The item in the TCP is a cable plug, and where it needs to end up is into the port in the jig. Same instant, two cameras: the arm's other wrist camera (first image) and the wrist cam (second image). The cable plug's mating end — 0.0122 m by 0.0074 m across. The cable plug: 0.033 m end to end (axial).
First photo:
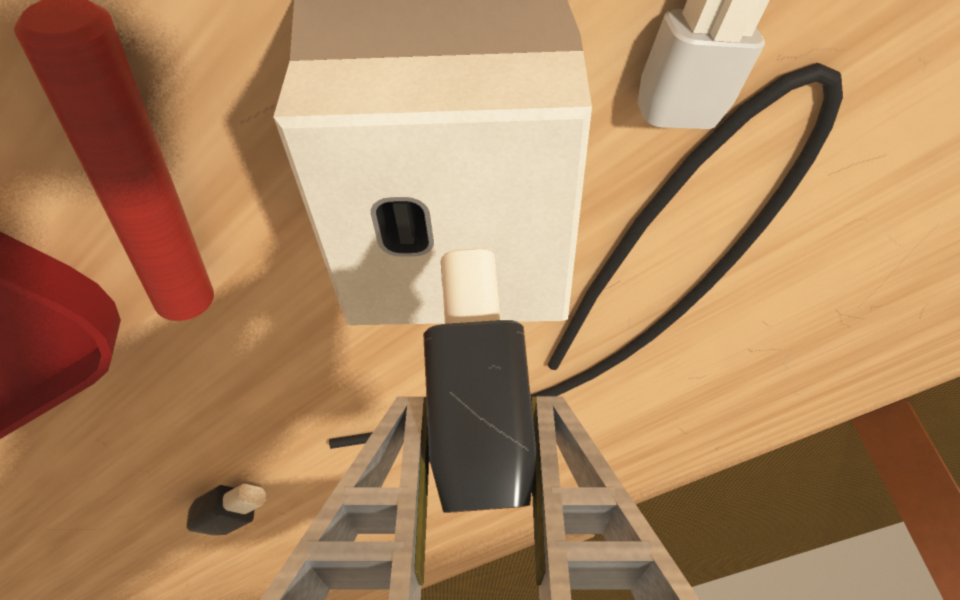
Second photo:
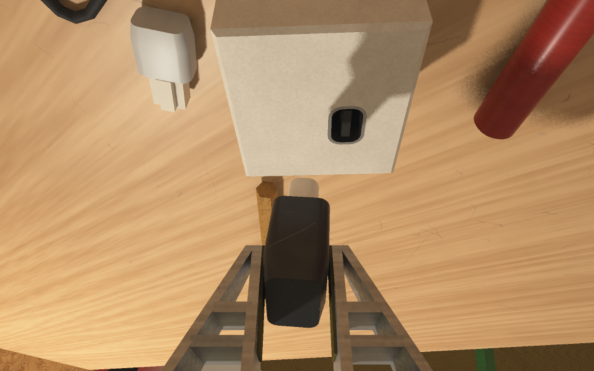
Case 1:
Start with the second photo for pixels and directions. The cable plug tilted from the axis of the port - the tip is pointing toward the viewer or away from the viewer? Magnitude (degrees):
19° away

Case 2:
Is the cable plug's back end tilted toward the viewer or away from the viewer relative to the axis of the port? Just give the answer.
Toward

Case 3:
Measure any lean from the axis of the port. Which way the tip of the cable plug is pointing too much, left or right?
It points too much to the right.

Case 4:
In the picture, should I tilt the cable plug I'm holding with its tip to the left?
Yes

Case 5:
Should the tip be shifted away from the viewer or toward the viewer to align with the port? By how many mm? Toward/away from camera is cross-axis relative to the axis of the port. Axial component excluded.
8.3 mm toward
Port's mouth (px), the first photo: (403, 228)
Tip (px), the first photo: (467, 264)
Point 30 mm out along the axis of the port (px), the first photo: (388, 384)
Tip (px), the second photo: (303, 196)
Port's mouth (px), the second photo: (346, 126)
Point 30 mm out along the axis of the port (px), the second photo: (355, 228)
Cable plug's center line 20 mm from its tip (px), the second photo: (298, 253)
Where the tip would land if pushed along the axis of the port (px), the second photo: (303, 148)
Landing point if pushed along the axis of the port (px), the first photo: (468, 187)

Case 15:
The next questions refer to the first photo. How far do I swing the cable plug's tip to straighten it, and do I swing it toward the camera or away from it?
18°, away from the camera
